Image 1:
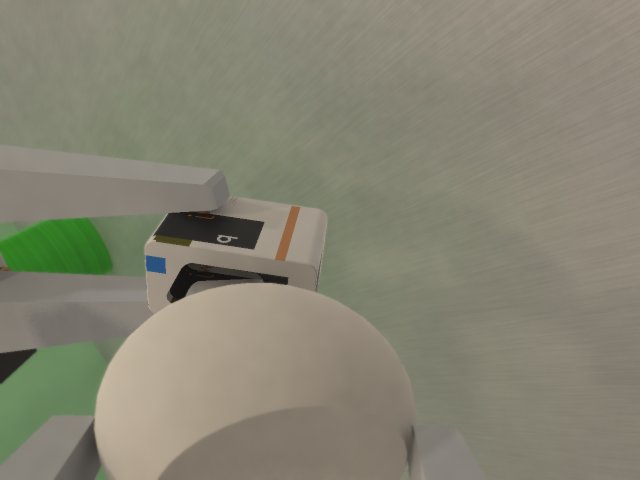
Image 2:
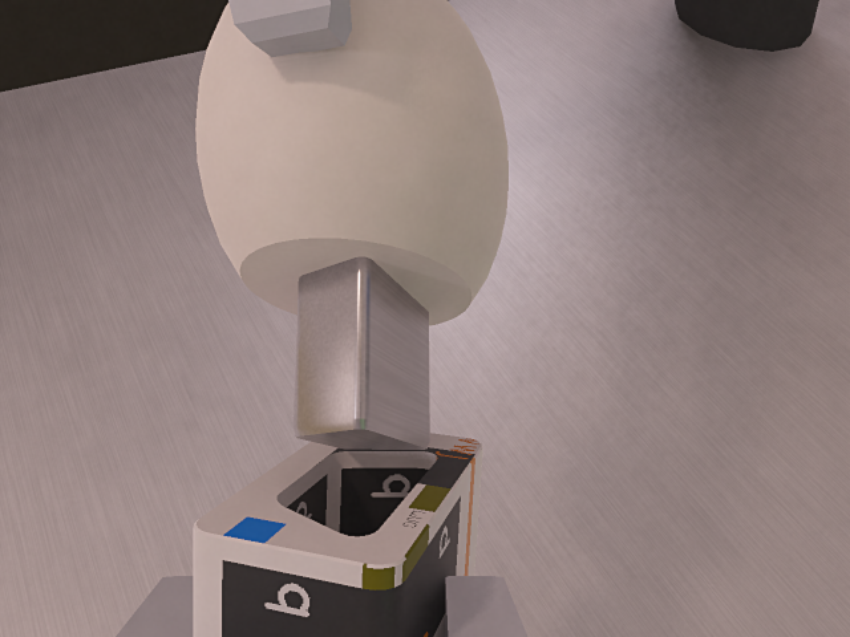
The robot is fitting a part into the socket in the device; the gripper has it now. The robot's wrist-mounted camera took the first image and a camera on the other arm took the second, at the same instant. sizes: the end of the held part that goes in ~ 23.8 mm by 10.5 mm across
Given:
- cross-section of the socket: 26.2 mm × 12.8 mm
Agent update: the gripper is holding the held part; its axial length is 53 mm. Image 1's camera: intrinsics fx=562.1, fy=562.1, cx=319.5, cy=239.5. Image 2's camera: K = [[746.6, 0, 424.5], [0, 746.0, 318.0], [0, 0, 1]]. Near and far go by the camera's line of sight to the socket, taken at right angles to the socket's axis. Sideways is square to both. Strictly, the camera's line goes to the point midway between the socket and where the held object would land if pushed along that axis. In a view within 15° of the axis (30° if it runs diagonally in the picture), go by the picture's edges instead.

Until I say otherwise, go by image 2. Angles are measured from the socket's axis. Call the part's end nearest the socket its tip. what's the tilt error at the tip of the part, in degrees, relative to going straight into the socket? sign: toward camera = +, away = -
+25°
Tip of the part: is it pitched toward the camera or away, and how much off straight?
Toward, 25°
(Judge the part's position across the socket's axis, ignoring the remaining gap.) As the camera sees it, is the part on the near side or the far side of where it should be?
the far side
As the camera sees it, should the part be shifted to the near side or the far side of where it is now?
the near side
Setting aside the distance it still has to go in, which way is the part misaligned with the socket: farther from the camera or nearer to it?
Farther
